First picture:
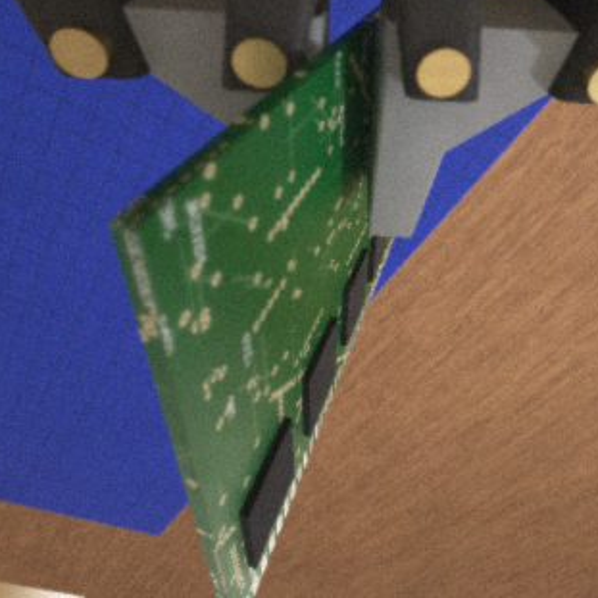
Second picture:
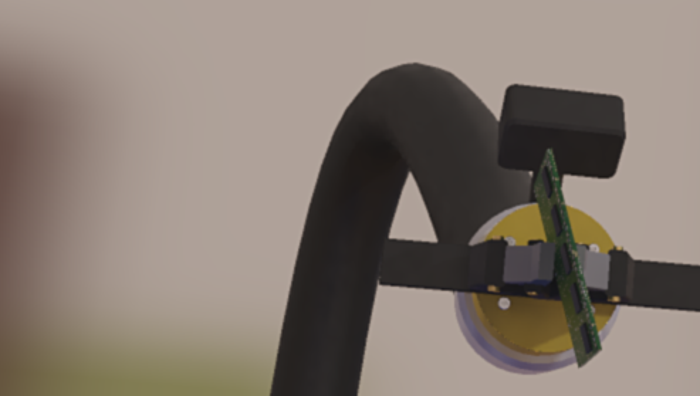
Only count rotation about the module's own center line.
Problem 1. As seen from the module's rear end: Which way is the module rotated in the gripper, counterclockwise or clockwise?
Clockwise
